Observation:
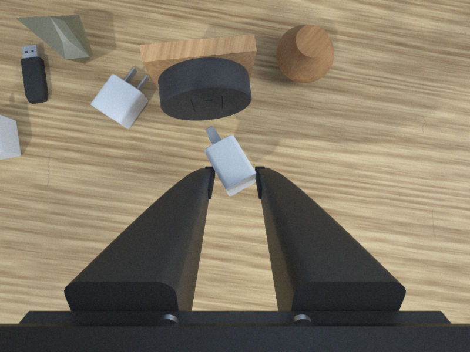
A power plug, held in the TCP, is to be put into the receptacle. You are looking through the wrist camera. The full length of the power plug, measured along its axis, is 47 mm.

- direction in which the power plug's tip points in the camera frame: [-0.49, -0.84, 0.24]
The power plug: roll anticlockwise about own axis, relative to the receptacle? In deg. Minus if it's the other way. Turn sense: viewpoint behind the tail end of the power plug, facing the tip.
3
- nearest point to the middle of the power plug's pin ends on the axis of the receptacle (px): [211, 131]
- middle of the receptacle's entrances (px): [207, 104]
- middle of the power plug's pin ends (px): [210, 131]
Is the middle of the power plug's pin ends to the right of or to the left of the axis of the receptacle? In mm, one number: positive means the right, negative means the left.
-0.6
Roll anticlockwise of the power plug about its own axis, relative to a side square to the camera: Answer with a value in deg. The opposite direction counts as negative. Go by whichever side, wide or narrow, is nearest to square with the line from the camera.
-4
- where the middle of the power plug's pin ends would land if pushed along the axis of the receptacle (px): [207, 104]
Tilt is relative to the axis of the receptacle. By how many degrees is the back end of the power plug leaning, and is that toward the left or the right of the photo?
21°, toward the right.
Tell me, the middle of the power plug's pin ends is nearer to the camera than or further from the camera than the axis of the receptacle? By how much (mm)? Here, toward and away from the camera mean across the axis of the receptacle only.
further, 0.5 mm
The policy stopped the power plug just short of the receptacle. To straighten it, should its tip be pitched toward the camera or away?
Its tip should be pitched toward the camera.
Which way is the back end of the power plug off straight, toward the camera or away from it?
Toward the camera, by 12°.
